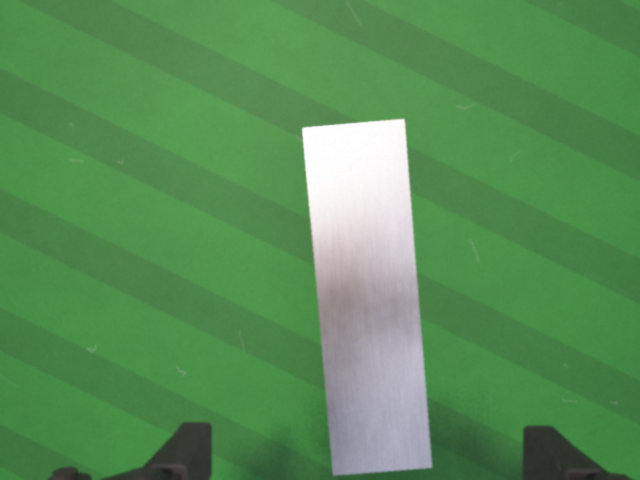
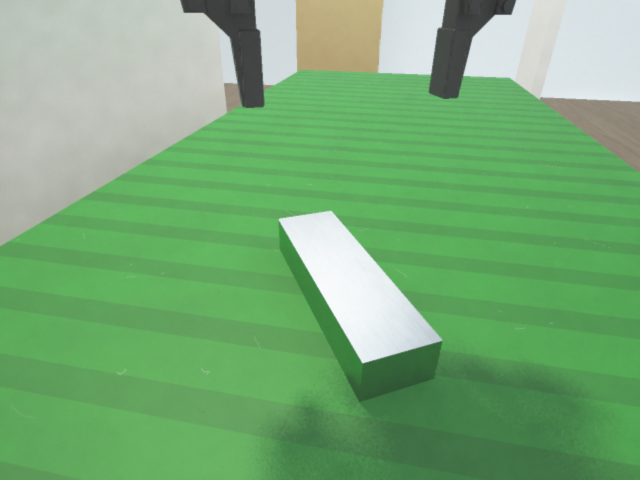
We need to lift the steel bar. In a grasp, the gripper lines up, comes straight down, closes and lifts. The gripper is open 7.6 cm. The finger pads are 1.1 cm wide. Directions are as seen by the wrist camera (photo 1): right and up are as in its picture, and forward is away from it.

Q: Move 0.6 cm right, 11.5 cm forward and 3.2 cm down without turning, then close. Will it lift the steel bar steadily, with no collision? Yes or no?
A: No

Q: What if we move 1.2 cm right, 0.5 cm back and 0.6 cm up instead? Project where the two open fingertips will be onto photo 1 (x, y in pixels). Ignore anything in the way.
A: (258, 431) and (578, 434)

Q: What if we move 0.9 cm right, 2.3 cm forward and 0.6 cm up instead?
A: (258, 398) and (526, 401)

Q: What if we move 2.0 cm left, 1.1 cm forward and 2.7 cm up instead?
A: (143, 334) and (431, 336)

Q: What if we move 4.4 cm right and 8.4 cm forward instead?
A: (364, 373) and (561, 375)
